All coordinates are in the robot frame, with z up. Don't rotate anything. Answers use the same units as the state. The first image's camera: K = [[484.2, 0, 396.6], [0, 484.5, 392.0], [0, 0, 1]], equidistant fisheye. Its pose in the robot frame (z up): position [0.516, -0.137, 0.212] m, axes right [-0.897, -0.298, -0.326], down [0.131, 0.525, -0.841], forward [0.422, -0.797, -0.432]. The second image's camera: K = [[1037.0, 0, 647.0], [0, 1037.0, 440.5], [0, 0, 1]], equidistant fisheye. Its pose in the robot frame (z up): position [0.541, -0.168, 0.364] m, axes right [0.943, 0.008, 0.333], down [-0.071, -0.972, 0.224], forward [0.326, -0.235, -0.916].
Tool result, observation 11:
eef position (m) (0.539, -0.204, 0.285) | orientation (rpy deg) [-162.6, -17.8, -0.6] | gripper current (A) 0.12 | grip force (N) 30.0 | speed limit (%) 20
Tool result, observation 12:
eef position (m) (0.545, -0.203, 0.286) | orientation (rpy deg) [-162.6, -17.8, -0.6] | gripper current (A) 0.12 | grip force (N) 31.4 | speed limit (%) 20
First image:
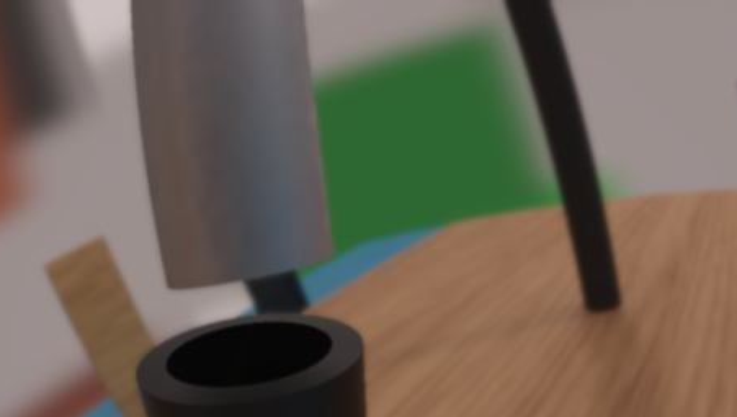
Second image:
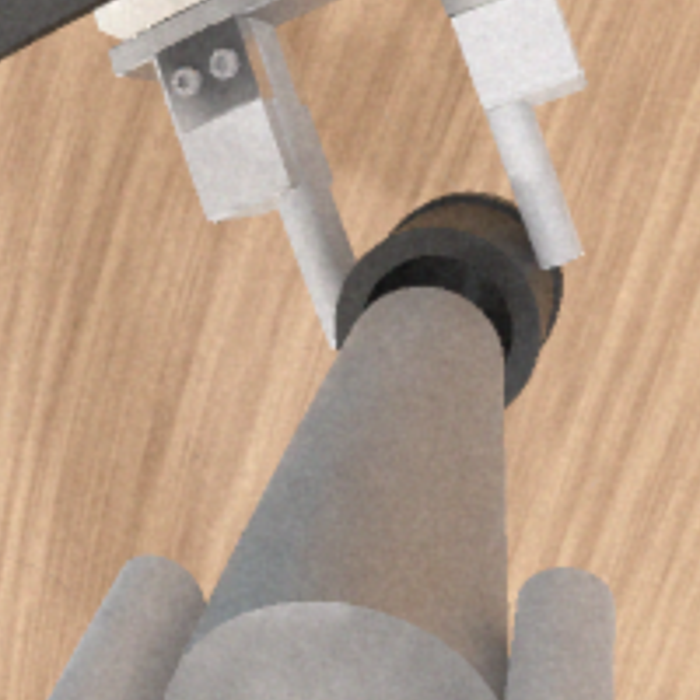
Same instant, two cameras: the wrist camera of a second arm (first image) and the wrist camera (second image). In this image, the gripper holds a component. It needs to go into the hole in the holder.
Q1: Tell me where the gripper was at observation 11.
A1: (0.539, -0.204, 0.285)
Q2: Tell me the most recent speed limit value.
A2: 20%
